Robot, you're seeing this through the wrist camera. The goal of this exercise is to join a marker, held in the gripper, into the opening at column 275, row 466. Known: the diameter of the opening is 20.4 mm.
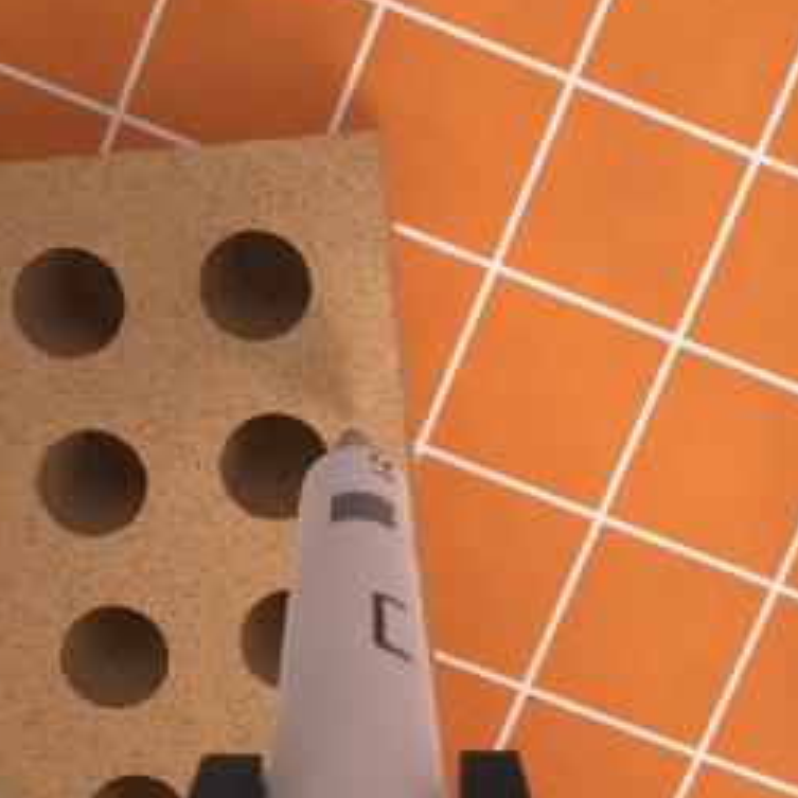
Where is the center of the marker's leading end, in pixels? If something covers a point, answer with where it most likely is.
[353, 427]
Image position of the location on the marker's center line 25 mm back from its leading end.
[354, 482]
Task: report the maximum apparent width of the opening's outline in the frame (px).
111
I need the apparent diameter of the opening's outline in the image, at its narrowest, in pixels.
106
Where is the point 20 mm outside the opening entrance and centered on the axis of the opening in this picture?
[257, 506]
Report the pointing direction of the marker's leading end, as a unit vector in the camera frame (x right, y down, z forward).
[-0.08, -0.17, 0.98]
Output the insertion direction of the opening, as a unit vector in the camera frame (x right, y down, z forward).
[-0.01, -0.11, 0.99]
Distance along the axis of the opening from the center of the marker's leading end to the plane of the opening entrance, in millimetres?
2.7 mm
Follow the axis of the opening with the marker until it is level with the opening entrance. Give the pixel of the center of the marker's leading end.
[354, 422]
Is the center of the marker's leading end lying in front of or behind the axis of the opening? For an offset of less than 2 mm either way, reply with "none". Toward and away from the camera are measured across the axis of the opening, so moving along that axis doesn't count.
In front
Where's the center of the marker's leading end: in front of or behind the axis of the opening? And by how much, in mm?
12.6 mm in front
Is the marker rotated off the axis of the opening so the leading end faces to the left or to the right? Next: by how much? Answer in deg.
5° left
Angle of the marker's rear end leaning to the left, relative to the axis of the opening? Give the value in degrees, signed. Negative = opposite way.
-5
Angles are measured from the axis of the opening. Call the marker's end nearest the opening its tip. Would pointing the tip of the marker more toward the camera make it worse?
Yes
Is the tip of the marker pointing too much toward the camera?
Yes
